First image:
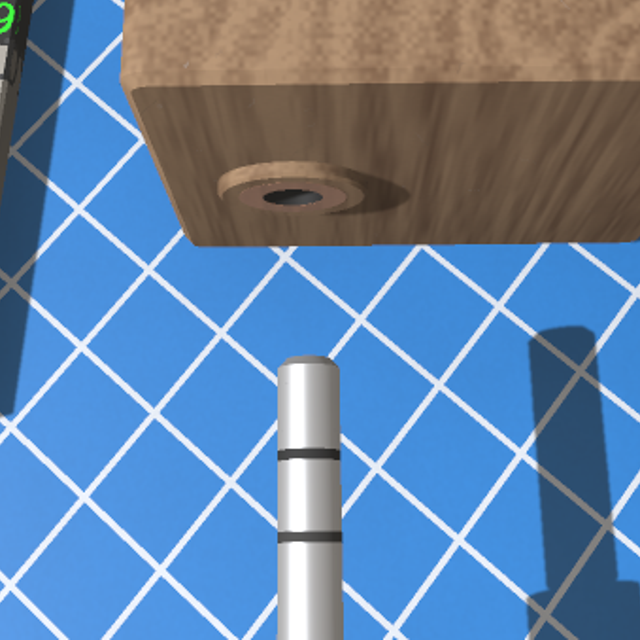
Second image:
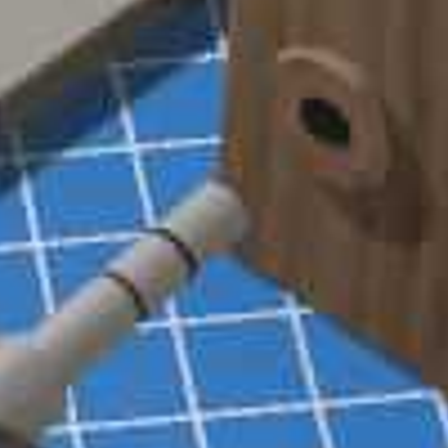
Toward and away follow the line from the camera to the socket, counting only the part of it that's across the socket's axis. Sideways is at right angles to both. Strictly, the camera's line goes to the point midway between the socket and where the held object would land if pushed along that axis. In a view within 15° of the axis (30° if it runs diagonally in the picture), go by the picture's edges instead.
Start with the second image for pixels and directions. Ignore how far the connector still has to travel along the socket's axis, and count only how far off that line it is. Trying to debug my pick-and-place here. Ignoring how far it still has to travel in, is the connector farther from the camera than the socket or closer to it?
Closer
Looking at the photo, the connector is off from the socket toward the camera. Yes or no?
Yes
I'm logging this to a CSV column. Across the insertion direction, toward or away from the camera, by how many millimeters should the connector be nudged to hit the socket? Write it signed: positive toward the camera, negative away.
-4
